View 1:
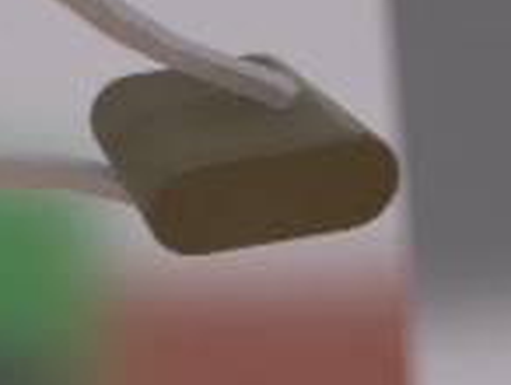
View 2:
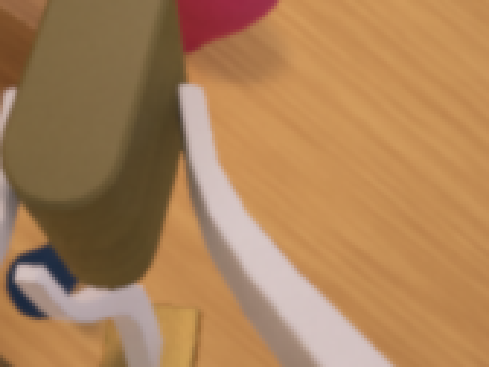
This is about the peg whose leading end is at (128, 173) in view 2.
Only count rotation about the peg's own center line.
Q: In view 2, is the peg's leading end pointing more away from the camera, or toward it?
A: Away
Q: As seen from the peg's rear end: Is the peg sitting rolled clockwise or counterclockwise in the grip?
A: Clockwise
